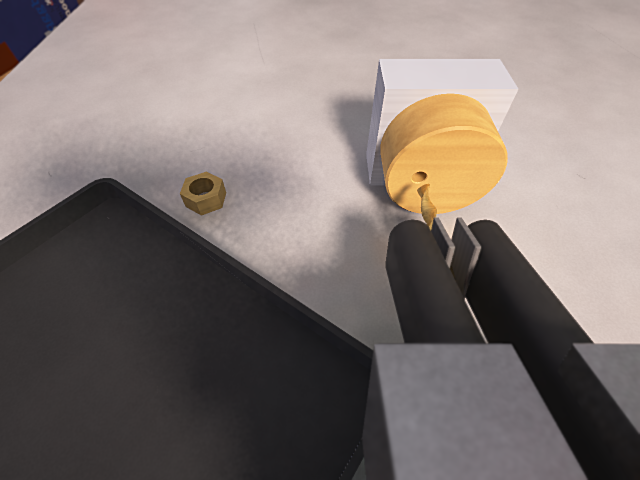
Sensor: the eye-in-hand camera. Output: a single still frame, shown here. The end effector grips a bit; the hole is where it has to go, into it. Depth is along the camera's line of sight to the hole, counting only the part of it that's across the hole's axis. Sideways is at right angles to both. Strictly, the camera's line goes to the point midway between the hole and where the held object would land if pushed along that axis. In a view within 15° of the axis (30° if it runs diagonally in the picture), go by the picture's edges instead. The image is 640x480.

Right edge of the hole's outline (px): (426, 175)
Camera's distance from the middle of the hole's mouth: 13.7 cm
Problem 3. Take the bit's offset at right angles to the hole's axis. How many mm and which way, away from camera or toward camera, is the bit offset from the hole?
3.8 mm toward the camera.
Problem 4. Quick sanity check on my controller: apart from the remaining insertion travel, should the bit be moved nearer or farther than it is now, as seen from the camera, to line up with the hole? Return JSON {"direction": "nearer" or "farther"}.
{"direction": "farther"}
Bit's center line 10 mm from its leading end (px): (428, 209)
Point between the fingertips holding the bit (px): (440, 248)
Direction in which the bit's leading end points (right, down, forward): [0.00, -0.80, 0.60]
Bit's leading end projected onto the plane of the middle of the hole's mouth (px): (418, 170)
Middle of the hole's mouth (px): (419, 177)
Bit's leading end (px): (423, 187)
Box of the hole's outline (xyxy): [411, 172, 426, 182]
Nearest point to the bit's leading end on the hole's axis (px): (423, 195)
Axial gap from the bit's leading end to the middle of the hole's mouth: 9.0 mm
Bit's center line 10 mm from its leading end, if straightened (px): (428, 209)
